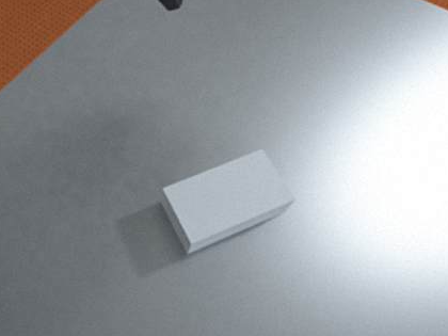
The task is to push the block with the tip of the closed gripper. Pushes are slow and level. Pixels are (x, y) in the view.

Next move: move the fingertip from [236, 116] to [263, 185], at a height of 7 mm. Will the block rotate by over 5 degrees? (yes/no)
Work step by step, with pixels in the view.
In the view, it goes mostly down.
The center of mass is at [225, 200].
The push's line passes right of the center of mass.
Pushing down, right of the center of mass, turns it clockwise.
Answer: yes
